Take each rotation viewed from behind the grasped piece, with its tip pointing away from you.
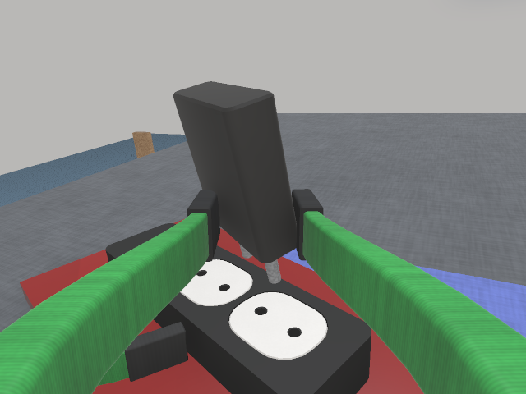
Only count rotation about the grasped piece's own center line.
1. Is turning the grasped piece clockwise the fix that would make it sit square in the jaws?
yes
